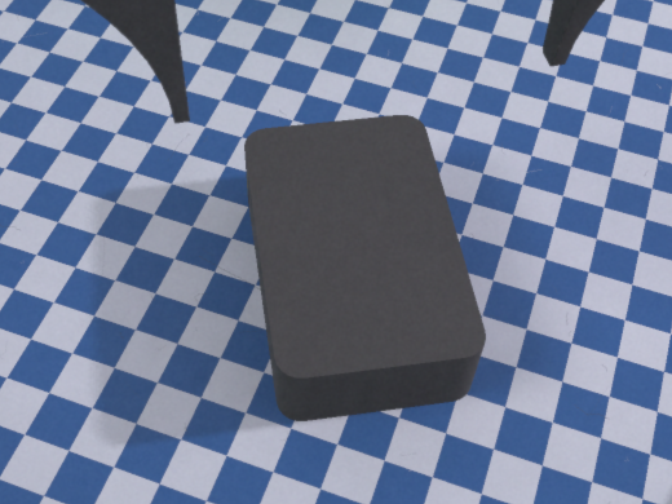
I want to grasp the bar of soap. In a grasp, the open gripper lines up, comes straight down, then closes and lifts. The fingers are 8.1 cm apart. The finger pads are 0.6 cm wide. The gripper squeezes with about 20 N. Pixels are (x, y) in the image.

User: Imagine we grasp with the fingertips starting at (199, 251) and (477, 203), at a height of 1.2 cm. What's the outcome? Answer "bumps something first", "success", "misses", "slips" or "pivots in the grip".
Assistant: success
